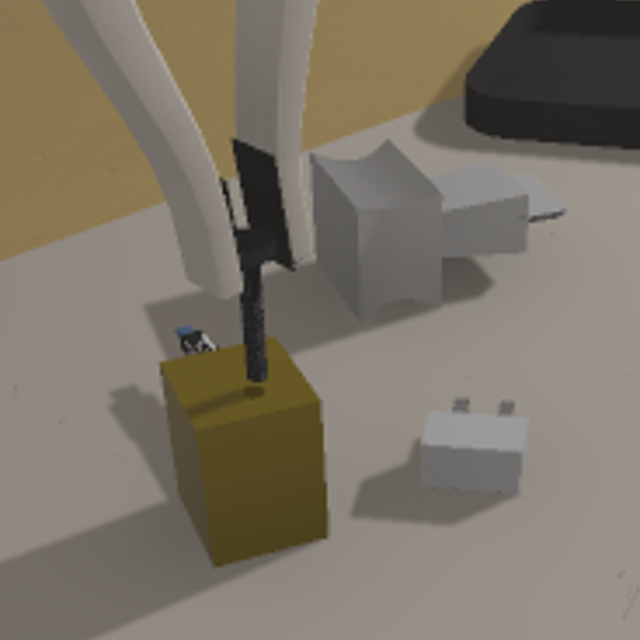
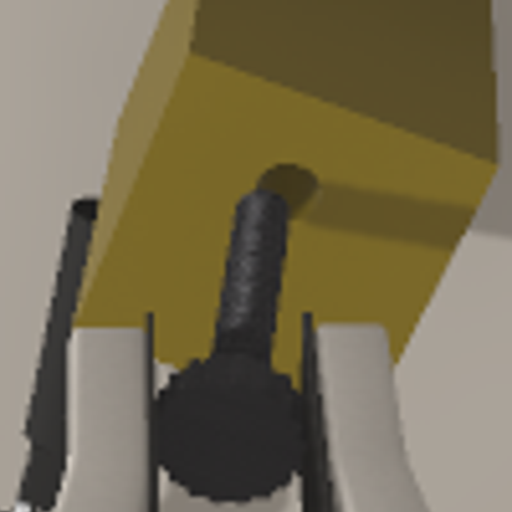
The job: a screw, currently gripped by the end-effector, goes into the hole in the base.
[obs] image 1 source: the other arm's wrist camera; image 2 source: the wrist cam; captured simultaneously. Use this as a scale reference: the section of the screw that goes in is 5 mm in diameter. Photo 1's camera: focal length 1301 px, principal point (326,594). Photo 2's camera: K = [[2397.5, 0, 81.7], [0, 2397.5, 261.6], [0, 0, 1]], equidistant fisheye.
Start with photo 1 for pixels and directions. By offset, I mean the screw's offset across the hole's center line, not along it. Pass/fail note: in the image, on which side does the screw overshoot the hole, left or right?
Right
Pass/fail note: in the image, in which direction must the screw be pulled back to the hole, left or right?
Left
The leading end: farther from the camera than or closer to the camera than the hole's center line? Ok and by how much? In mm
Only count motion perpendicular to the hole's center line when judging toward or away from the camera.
Farther, 2 mm
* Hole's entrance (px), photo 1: (252,392)
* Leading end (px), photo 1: (257,377)
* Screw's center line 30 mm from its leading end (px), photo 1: (248,252)
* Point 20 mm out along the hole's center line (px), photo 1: (244,312)
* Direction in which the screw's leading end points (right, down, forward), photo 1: [0.03, 0.77, 0.63]
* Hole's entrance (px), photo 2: (288,192)
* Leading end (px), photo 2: (263,211)
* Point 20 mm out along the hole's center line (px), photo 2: (276,322)
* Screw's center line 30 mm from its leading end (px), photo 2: (231,419)
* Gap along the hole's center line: 3 mm
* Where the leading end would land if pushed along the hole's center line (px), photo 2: (265,195)
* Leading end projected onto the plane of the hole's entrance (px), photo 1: (258,388)
